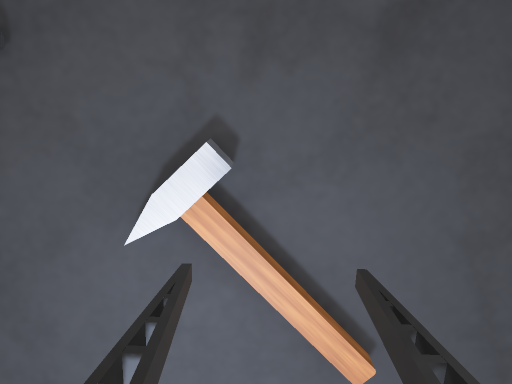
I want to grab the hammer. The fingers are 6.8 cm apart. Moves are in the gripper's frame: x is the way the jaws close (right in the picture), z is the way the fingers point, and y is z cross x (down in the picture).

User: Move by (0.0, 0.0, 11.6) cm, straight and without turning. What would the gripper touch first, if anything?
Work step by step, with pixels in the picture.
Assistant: Path of the gripper's tip: (274, 275) to (266, 201)
Height above the table: 10.6 cm to -1.0 cm
After 9.1 cm, a finger hits the hammer at (209, 215).
Answer: The hammer

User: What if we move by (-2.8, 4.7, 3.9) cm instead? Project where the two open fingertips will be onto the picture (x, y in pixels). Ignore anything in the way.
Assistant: (151, 319) and (277, 323)

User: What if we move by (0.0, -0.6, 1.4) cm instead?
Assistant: (197, 245) and (349, 250)

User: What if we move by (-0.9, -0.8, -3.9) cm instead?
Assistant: (141, 302) and (360, 309)

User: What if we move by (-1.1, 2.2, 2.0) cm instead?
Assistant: (175, 295) and (317, 300)

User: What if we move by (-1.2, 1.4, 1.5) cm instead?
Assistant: (171, 284) and (319, 289)

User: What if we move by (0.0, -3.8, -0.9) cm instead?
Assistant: (187, 186) and (372, 193)

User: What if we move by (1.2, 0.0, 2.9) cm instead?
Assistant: (226, 247) and (365, 251)

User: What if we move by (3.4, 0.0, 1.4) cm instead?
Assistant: (272, 260) and (422, 265)
